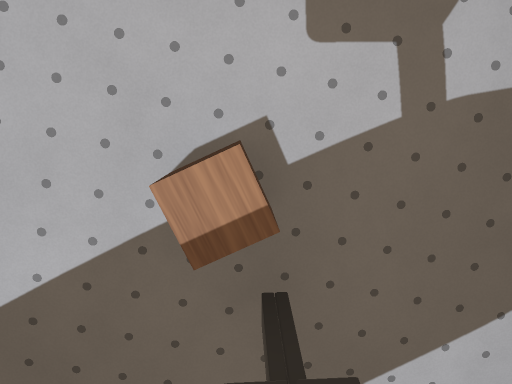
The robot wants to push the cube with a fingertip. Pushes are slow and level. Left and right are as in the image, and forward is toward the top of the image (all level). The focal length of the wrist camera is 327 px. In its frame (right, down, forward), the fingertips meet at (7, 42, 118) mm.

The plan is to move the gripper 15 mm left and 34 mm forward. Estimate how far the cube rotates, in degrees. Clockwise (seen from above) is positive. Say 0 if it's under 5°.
0
